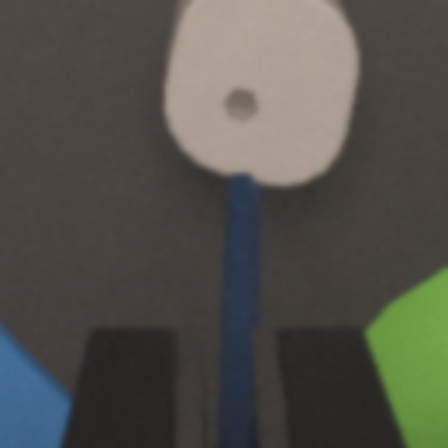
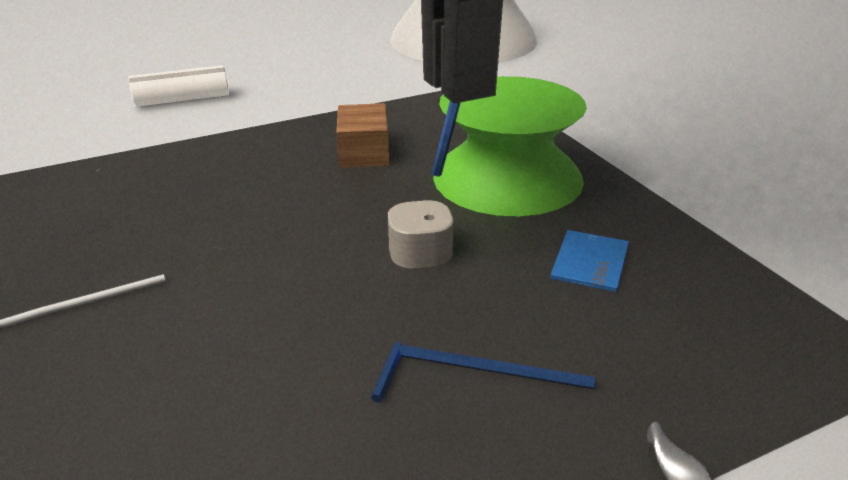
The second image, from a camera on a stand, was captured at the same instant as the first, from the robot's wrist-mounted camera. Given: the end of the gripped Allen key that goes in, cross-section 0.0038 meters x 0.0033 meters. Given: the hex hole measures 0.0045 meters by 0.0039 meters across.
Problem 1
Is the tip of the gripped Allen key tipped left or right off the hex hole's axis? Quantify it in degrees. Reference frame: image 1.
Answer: right, 4°
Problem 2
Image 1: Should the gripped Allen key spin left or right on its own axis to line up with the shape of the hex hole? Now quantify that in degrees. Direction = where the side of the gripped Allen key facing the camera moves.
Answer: right, 15°
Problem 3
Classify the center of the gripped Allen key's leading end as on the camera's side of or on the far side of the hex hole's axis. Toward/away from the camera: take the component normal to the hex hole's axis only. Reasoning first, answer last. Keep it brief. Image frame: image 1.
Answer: Image 1: tip at x=242, y=184, hex hole at x=241, y=105
Image 2: tip at x=436, y=174, hex hole at x=429, y=217
Let g be the gap along the axis, d the offset away from image 1's camera, and s the offset to the right in image 1
s ≈ -0.8 mm
In image 1 it looks 8.1 mm out along the axis: 0.31 g + 0.95 d + 0.01 s = 8.1
In image 2 it looks 15.5 mm out along the axis: 0.85 g + 0.24 d + 0.47 s = 15.5
Solving: g = 17.9 mm, d = 2.7 mm
=> far side
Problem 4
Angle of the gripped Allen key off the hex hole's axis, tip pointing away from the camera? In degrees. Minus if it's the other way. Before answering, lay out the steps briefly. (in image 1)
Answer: If it were straight, the gripped Allen key would be seen about 21° from end-on
It's seen about 34° from end-on
Its rear end leans 34 - 21 = 13° away from the camera, so its tip points towards the camera
=> -13
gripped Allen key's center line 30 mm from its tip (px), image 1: x=239, y=391
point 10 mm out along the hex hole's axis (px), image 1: x=244, y=134
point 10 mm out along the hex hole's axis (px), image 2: x=429, y=194
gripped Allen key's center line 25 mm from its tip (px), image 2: x=452, y=111
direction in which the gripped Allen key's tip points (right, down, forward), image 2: [-0.22, 0.83, 0.51]
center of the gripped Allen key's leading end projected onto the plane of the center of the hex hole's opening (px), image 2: x=436, y=216
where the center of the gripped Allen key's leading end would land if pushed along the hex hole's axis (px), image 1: x=237, y=127
